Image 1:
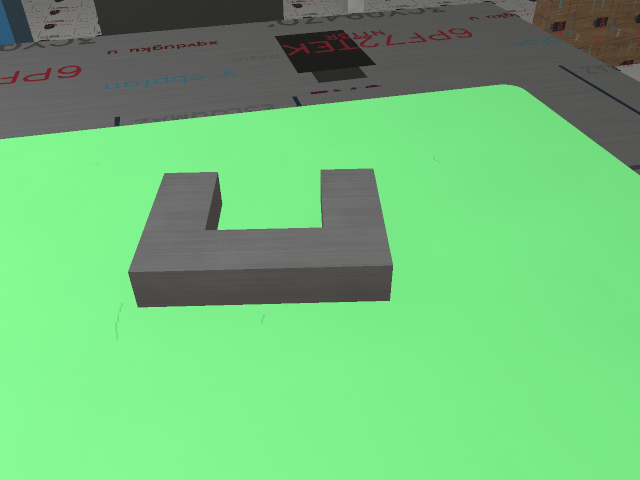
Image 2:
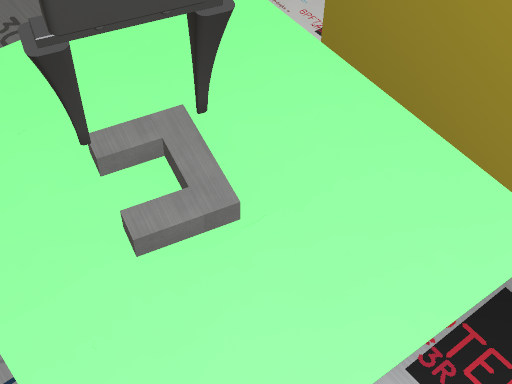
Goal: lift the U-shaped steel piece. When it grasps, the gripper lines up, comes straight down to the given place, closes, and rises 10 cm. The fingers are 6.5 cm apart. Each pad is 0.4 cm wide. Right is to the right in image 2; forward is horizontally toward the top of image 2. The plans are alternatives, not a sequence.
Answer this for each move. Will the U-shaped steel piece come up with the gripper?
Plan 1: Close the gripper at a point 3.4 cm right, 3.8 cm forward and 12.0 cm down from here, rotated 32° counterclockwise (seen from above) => No.
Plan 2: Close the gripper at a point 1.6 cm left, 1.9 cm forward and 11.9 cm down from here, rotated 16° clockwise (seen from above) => No.
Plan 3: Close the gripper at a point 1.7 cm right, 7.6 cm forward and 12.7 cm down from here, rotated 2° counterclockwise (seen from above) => Yes.
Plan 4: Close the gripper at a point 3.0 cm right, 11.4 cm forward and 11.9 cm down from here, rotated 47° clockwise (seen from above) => No.
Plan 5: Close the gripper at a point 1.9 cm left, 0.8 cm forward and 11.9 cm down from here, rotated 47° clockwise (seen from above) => No.
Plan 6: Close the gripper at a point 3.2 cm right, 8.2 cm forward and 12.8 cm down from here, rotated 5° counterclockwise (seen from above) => Yes.
